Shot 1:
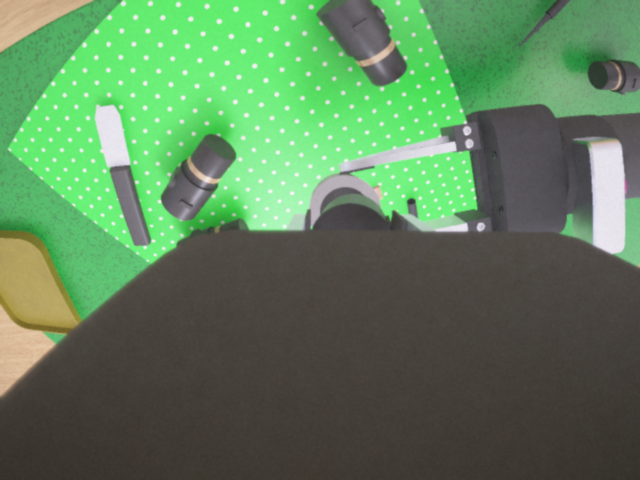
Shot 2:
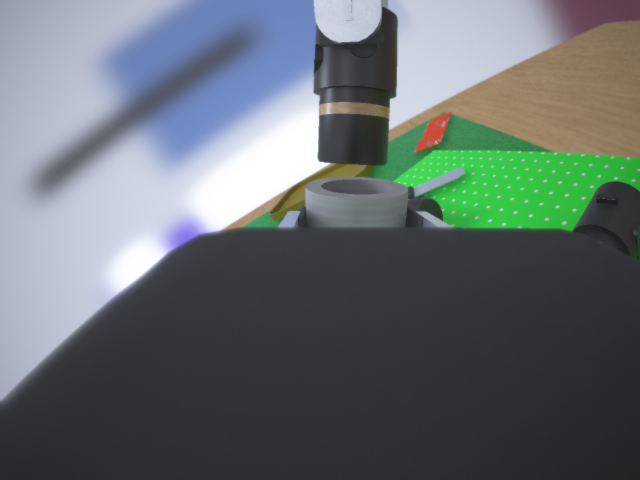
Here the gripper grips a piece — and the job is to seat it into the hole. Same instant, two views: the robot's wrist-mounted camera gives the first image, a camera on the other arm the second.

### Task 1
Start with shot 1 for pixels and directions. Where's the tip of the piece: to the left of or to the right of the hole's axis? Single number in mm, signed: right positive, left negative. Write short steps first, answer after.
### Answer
Tip at (354, 218), hole at (345, 212)
Gap along the axis ≈ 10.3 mm
Pushed straight in, it lands at (352, 215)
Its miss has a component of 7.7 px right
Scale that way ≈ 1.68 px/mm
Offset = 7.7 / 1.68 = 4.6 mm
Final answer: 4.6
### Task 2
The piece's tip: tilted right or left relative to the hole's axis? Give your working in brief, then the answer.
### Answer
Tip at (354, 218)
30 mm back along its center line: (353, 229)
If it were straight, that would be at (360, 229)
The difference has a component of 7.6 px left
At about 2.07 px/mm, that's 7.6 / 2.07 = 3.7 mm
Its back end leans asin(3.7 / 30) = 7° that way, so its tip points right
Final answer: right
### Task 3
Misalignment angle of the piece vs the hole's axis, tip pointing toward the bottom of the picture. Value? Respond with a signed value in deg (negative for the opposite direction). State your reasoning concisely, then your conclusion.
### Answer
Tip at (354, 218)
30 mm back along its center line: (353, 229)
If it were straight, that would be at (360, 229)
The difference has a component of 0.5 px toward the top of the picture
At about 2.03 px/mm, that's 0.5 / 2.03 = 0.2 mm
Its back end leans asin(0.2 / 30) = 0° that way
Final answer: 0
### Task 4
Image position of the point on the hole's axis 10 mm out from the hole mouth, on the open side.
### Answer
(346, 215)
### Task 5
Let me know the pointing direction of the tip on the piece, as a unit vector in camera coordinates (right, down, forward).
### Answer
[0.11, -0.22, 0.97]
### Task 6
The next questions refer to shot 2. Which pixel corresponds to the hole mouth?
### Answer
(356, 186)
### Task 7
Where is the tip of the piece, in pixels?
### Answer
(352, 163)
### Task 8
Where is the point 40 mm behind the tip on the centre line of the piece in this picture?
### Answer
(355, 67)
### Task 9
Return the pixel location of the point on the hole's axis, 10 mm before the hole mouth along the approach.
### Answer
(357, 162)
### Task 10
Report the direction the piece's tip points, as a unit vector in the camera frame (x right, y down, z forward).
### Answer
[-0.04, 0.97, 0.23]
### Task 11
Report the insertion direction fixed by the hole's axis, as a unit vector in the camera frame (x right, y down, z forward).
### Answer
[0.00, 0.94, 0.35]
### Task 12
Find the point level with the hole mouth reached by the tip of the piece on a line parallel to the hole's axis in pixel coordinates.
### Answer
(351, 188)
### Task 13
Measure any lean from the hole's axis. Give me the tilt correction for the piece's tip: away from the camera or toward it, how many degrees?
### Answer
Away from the camera, 7°
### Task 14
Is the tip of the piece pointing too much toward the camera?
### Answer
Yes
